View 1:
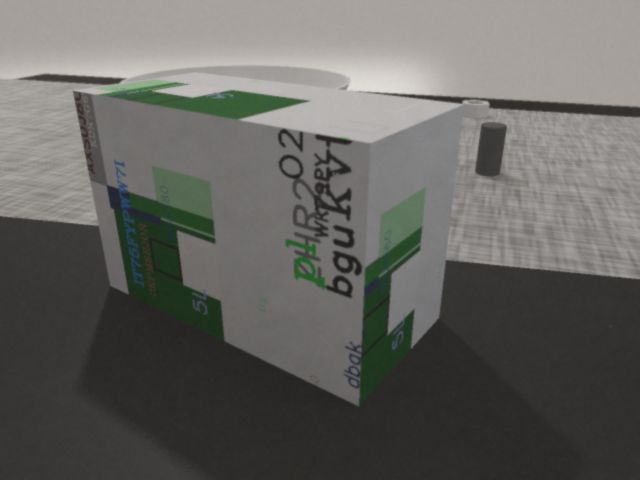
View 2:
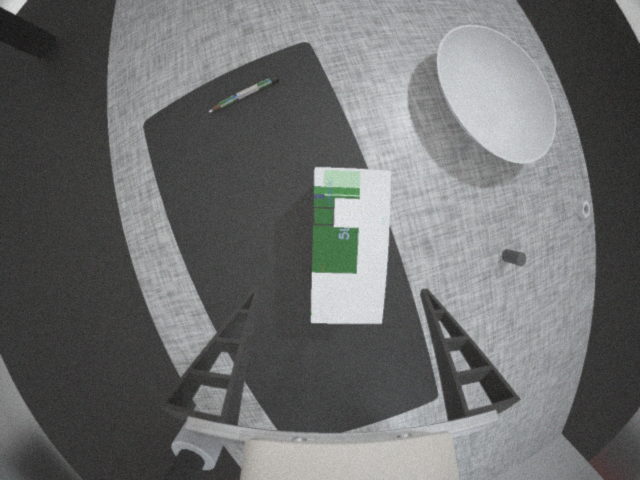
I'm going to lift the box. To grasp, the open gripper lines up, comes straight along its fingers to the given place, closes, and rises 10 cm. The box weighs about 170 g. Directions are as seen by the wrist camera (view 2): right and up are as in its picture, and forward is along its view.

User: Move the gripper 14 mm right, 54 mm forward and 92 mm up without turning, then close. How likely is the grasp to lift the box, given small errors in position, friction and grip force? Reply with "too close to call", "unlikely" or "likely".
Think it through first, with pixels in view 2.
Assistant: Open fingertips: (294, 158) and (409, 161)
Their height above the table: 91 mm
Way in: clear.
Between the pads: nothing. They close 10 mm to the side of it.
Answer: unlikely

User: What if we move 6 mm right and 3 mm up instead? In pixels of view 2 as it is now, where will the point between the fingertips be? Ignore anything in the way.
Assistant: (353, 287)

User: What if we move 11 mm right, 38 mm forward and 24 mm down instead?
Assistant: (352, 314)
